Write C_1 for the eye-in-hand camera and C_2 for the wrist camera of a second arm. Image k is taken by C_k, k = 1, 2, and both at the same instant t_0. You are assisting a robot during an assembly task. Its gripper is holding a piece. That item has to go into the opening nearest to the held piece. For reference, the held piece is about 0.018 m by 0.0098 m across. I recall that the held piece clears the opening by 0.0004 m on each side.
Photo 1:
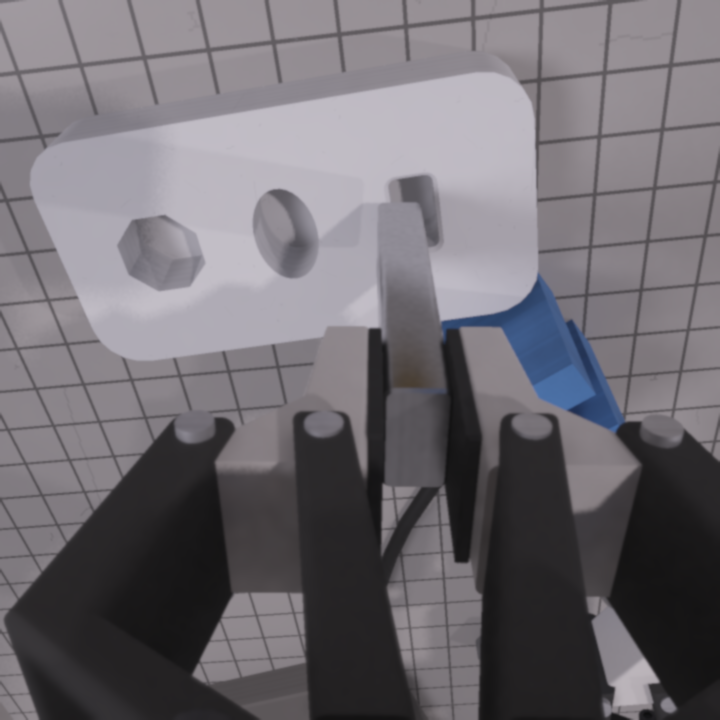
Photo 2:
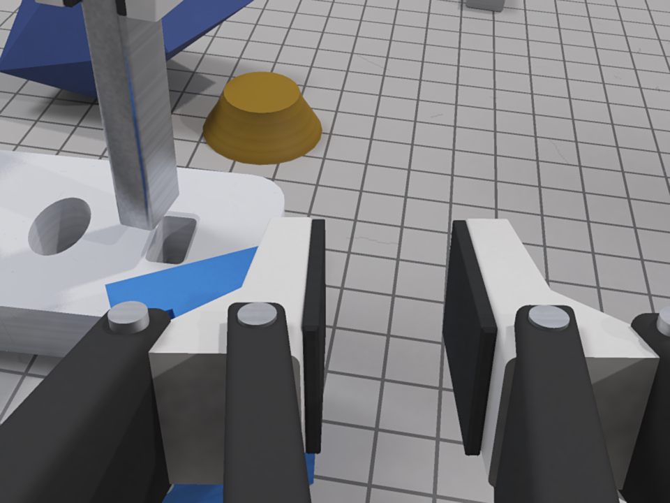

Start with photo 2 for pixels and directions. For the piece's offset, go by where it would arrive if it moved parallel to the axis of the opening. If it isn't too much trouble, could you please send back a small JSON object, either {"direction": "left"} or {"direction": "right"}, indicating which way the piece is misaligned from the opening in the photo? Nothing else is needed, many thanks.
{"direction": "left"}
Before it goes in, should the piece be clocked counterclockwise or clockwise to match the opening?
counterclockwise
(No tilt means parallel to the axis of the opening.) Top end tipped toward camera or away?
away
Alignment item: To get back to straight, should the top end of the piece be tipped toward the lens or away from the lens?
The top end should be tipped 3° toward the lens.
